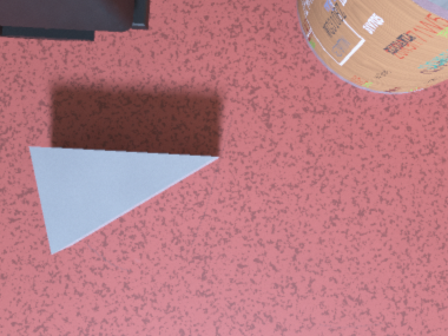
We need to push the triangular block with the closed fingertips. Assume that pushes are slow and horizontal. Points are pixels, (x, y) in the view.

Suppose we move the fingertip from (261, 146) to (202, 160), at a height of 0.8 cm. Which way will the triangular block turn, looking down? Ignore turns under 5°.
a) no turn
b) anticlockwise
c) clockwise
a
